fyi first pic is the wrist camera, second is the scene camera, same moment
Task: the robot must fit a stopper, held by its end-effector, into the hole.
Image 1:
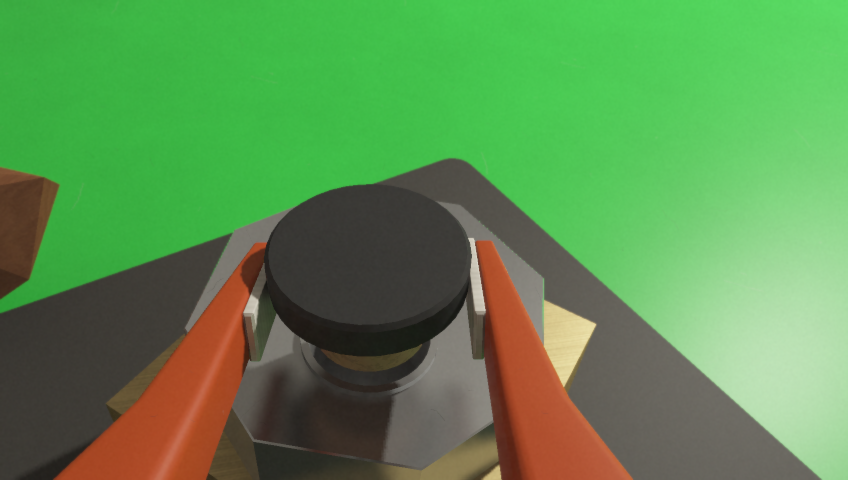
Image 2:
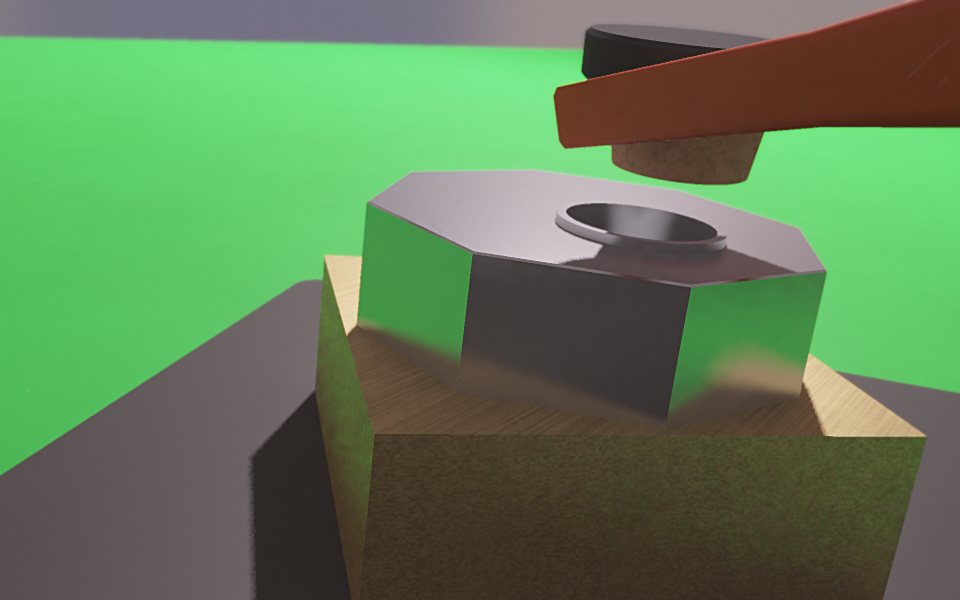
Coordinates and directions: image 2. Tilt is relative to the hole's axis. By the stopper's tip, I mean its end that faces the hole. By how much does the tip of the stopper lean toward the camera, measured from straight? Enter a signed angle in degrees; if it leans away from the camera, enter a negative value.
-3°

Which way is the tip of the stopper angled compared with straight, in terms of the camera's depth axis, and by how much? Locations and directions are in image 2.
Away from the camera, 3°

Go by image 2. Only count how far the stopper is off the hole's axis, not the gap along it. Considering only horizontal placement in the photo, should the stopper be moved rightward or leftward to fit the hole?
It should be moved leftward.

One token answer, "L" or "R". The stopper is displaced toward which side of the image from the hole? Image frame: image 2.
R

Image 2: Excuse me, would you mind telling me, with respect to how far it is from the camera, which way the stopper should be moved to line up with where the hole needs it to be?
Farther from the camera

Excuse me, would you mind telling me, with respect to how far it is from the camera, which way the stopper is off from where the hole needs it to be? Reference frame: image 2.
Too near the camera

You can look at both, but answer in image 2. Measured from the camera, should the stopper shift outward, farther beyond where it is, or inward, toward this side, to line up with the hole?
Outward
